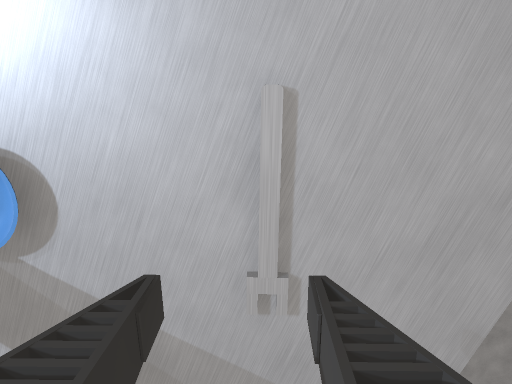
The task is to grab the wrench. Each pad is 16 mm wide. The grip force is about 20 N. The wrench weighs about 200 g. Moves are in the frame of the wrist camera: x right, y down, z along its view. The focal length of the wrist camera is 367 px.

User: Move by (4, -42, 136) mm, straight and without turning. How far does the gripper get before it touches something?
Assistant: All the way

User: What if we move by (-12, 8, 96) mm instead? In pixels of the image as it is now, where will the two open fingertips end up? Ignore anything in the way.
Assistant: (184, 262) and (264, 263)

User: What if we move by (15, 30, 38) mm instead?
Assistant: (219, 341) and (330, 342)

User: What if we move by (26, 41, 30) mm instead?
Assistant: (245, 377) and (362, 379)
